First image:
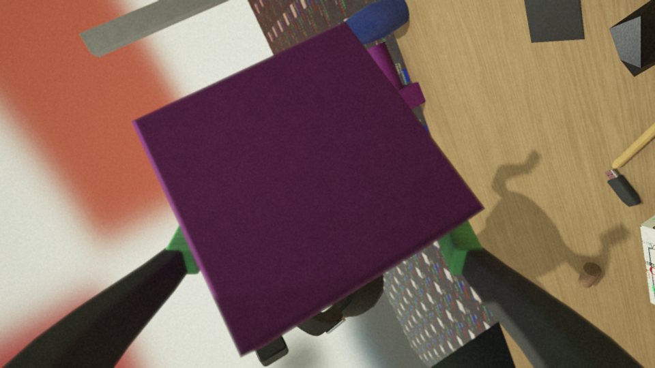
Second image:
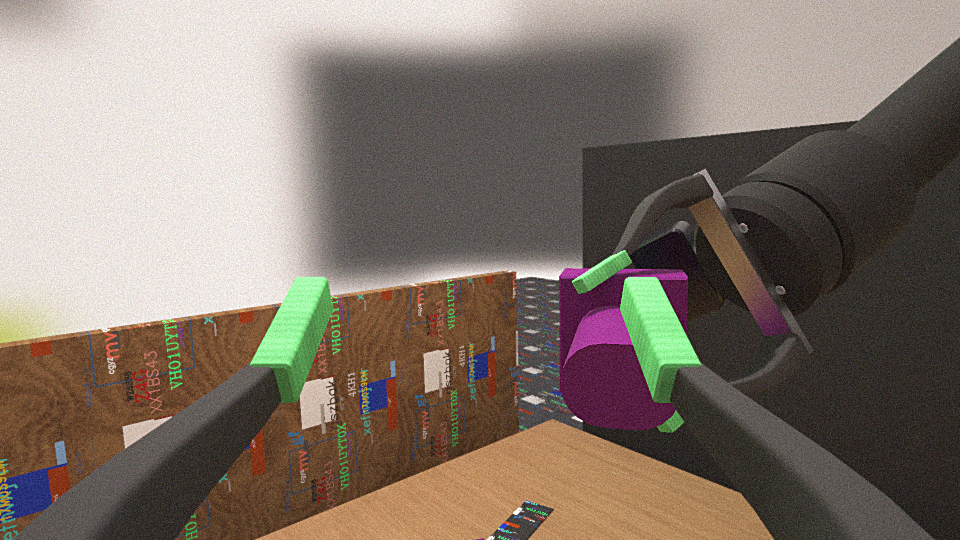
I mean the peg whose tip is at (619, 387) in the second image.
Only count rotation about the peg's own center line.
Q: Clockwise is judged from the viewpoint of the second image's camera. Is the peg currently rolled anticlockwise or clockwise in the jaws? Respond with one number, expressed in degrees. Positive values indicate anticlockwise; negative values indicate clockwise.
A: -30
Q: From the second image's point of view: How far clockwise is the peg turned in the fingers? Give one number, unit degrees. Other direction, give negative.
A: 30
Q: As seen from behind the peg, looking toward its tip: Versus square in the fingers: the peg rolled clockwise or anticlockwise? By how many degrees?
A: anticlockwise, 30°
